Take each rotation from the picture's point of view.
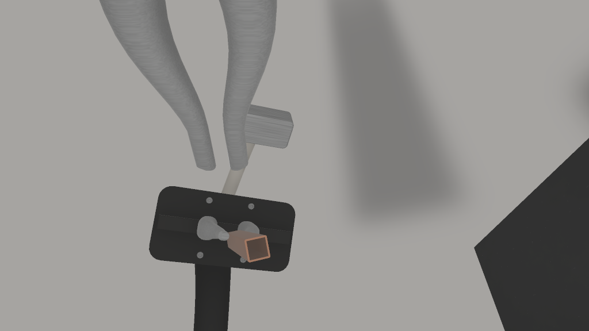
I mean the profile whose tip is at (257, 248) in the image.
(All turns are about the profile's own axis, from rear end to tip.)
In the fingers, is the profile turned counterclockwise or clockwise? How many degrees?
Counterclockwise, 18.9 degrees
